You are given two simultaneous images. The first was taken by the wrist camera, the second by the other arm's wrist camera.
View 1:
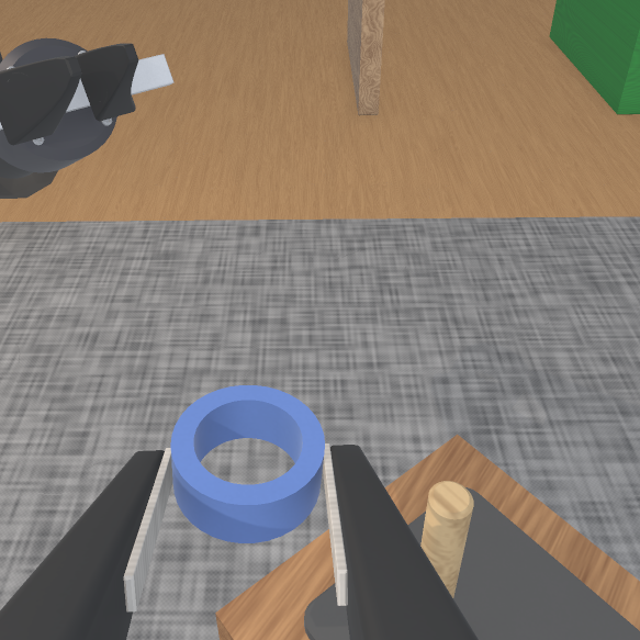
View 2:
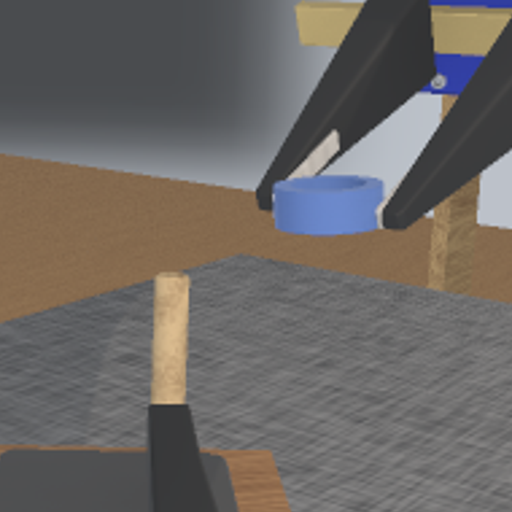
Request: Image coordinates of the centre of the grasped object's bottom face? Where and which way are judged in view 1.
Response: (247, 478)
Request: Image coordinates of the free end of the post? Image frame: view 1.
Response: (451, 496)
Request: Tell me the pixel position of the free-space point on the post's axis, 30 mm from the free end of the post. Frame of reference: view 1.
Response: (470, 396)
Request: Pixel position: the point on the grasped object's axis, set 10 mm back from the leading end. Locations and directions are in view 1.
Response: (248, 440)
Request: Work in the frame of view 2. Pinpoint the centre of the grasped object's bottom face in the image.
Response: (329, 224)
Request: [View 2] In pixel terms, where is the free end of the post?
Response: (172, 274)
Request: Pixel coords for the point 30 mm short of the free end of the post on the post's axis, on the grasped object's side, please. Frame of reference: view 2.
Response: (176, 163)
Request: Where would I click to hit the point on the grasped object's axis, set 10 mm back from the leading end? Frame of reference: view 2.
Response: (328, 185)
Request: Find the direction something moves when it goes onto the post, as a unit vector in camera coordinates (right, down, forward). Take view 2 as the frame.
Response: [-0.02, 0.98, 0.21]
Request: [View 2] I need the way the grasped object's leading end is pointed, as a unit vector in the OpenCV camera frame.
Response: [0.06, 0.98, 0.20]
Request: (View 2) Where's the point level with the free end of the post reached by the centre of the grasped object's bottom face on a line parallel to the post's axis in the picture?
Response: (324, 295)
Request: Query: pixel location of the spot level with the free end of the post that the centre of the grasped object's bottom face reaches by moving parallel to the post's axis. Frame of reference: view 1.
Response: (252, 535)
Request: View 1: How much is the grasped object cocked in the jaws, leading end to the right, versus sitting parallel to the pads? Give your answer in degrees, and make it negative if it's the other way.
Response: -4
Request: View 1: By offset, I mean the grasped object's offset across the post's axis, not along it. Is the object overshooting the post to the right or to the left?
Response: left
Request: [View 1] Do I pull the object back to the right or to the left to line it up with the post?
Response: right
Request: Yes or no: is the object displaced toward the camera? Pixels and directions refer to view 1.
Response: Yes
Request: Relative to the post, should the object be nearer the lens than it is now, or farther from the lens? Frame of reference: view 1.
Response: Farther
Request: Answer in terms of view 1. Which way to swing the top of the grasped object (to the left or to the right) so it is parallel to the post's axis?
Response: Left
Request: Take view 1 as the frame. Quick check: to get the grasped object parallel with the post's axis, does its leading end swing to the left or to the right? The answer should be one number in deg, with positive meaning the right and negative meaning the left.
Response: +4
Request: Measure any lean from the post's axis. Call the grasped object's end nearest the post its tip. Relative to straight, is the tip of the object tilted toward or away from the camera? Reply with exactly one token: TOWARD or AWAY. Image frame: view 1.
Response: TOWARD
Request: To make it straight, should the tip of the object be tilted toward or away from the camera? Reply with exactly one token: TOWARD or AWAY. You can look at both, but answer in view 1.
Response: AWAY
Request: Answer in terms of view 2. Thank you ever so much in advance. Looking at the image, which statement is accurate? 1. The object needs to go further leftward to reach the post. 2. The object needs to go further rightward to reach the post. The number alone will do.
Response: 1
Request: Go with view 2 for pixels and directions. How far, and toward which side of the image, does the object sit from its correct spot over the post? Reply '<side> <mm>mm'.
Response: right 39.3mm
